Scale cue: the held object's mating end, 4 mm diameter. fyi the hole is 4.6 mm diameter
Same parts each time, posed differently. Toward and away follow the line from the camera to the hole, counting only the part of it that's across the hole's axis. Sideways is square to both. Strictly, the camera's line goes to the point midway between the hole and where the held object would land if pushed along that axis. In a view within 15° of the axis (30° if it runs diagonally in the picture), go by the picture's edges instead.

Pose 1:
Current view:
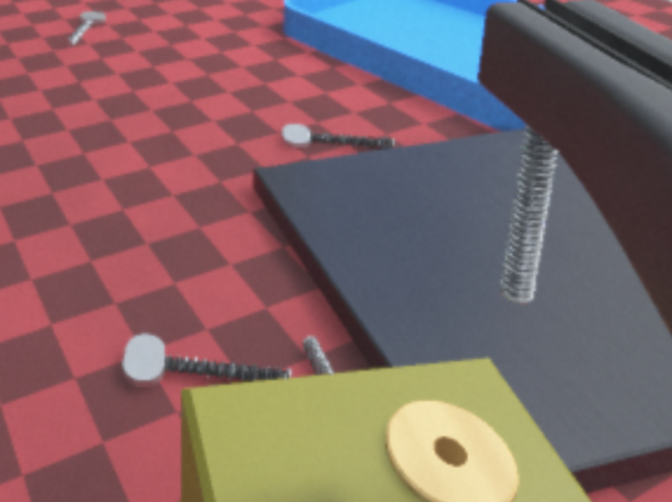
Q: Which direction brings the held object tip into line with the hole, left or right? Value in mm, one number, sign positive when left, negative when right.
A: 4.9

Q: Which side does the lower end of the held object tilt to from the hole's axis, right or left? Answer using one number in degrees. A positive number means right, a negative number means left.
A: 0

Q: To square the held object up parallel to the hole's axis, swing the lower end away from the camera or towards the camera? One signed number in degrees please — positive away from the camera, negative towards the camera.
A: 0

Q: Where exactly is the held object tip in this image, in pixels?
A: x=515, y=293

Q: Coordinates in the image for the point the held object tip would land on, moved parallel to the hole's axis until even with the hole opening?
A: x=490, y=448

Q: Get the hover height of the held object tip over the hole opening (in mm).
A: 27.1 mm

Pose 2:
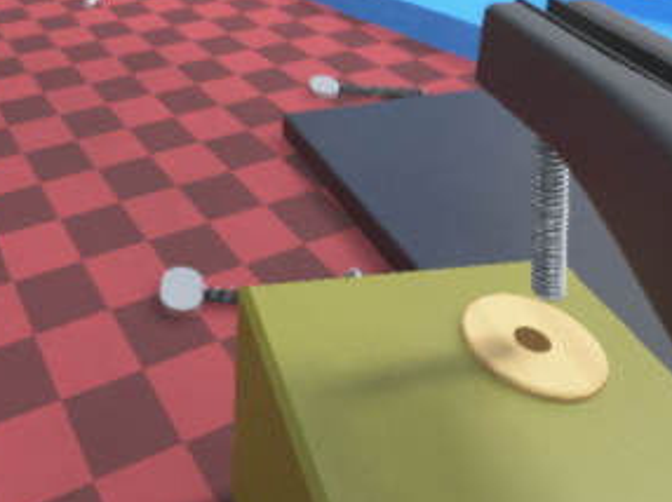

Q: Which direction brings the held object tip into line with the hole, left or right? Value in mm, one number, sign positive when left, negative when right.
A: 0.8

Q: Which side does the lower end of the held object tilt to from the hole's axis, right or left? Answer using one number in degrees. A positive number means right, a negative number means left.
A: 6

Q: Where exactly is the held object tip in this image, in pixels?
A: x=547, y=291

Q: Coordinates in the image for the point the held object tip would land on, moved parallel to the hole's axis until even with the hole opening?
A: x=539, y=335

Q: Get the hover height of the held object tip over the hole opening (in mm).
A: 7.2 mm

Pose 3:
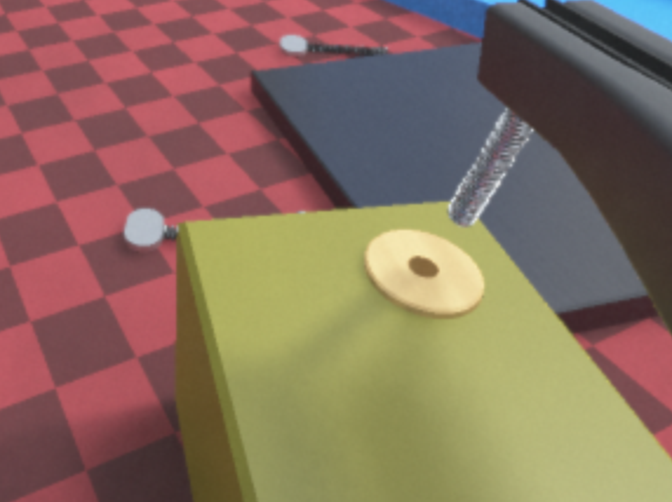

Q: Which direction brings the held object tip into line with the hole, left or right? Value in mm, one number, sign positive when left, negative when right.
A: 4.0

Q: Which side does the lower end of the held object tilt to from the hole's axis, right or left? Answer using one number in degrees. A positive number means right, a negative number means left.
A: -11

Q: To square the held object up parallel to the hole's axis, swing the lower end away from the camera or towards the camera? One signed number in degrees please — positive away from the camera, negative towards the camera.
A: -19

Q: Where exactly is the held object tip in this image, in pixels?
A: x=460, y=215

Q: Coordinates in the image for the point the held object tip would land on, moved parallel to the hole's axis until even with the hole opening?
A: x=452, y=264

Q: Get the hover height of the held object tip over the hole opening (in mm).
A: 9.3 mm

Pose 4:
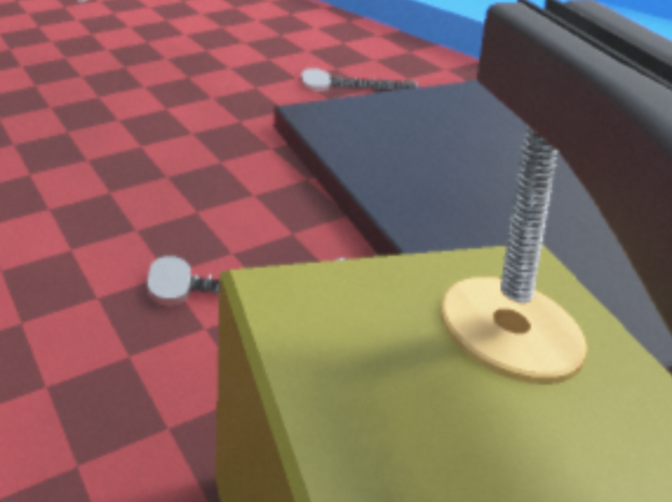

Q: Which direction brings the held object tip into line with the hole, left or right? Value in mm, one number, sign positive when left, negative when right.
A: 0.0

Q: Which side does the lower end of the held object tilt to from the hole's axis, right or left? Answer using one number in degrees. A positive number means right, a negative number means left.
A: 0

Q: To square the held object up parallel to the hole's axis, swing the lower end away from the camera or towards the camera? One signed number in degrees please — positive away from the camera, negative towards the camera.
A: 0

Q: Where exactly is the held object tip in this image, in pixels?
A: x=515, y=293

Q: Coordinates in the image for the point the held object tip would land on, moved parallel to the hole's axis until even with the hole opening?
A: x=511, y=320

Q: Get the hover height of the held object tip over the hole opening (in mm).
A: 4.4 mm

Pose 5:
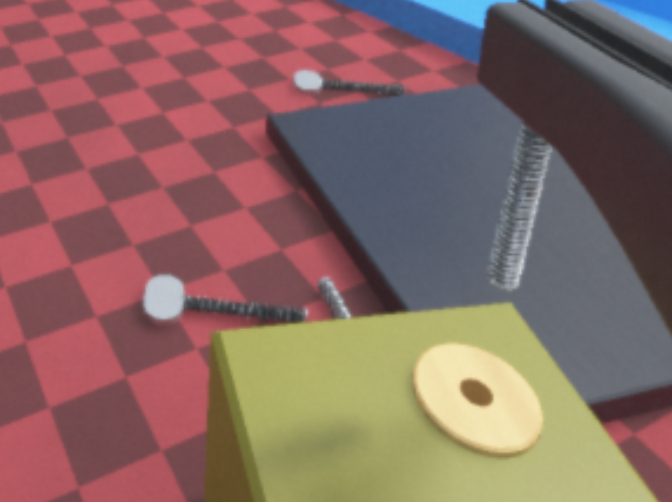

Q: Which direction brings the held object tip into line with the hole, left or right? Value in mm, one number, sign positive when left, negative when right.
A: 0.1

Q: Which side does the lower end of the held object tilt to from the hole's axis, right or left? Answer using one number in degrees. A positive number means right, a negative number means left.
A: 0

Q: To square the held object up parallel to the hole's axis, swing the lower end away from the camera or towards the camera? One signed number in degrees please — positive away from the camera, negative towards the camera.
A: 0

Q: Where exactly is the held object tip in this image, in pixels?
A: x=501, y=280

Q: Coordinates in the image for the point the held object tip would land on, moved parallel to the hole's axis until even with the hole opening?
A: x=476, y=391

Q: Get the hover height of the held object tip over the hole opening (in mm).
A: 21.4 mm
